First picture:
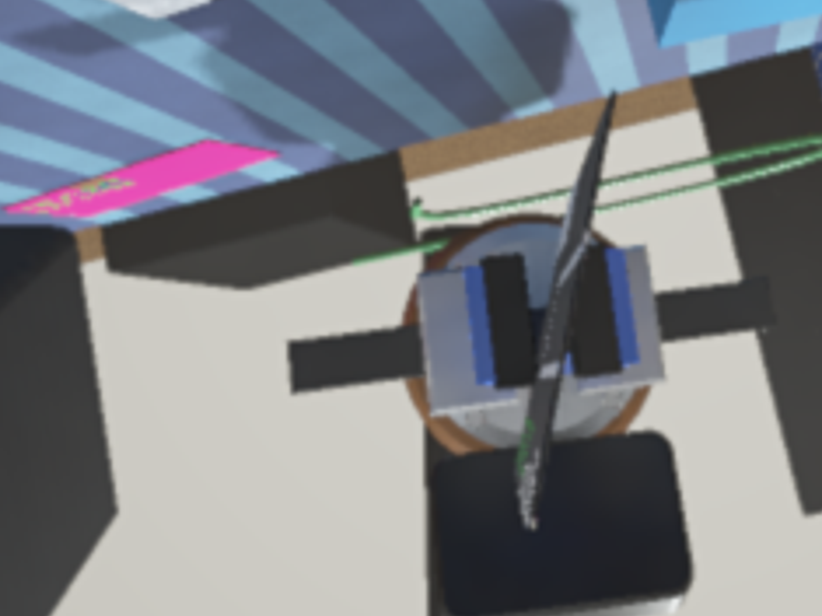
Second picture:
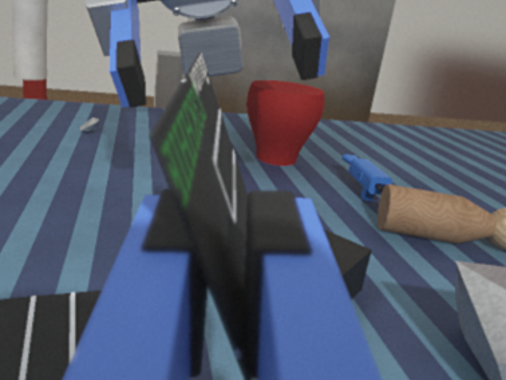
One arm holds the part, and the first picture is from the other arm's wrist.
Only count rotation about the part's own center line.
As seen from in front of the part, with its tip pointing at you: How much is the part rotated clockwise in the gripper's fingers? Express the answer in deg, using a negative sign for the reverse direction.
19
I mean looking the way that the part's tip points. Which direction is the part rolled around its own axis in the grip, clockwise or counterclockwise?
Counterclockwise
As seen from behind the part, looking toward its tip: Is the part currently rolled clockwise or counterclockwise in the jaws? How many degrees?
19° counterclockwise
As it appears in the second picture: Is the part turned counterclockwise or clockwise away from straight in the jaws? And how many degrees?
19° counterclockwise
